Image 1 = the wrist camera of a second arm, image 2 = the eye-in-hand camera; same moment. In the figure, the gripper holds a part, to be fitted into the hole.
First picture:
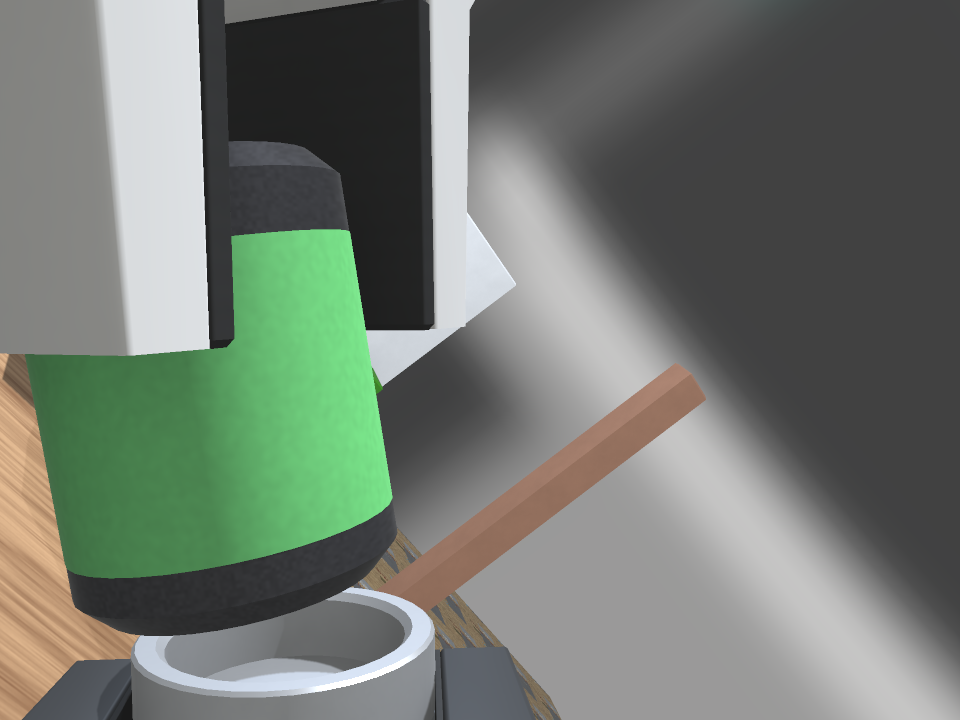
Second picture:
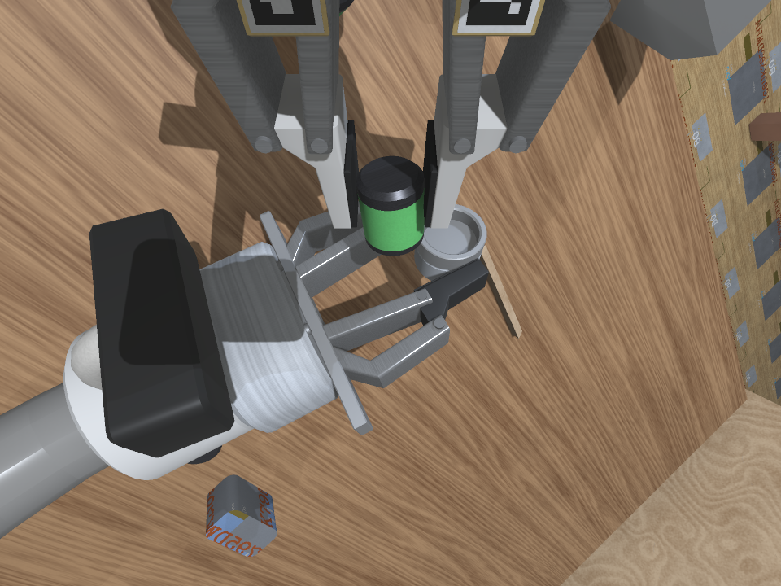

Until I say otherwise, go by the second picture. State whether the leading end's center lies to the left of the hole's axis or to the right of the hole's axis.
left
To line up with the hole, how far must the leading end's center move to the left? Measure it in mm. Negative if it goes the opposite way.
-24.5
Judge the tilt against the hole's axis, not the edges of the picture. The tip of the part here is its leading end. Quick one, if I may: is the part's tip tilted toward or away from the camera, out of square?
Toward
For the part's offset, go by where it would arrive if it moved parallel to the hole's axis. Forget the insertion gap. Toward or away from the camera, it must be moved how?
Away from the camera
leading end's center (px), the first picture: (246, 583)
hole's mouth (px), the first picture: (287, 630)
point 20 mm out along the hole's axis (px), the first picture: (283, 452)
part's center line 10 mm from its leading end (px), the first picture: (223, 457)
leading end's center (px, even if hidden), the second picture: (394, 237)
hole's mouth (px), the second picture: (451, 230)
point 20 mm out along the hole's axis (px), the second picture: (458, 200)
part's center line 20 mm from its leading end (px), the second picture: (391, 199)
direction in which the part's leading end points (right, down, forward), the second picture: [0.07, 0.59, 0.81]
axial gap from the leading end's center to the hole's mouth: 15.1 mm
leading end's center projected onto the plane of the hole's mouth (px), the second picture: (394, 257)
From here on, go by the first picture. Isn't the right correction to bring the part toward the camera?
No
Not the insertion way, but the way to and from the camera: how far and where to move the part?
30.8 mm farther from the camera
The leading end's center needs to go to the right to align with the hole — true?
yes
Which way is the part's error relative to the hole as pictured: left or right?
Left
